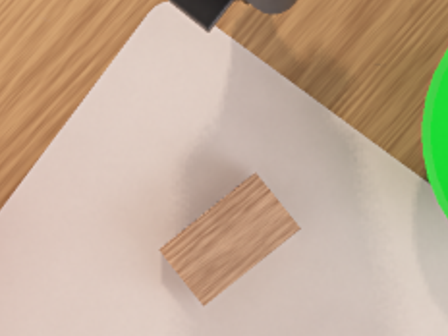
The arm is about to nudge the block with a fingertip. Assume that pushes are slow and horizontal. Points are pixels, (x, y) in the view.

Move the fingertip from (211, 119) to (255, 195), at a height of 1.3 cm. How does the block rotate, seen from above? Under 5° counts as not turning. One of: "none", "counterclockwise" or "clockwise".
clockwise
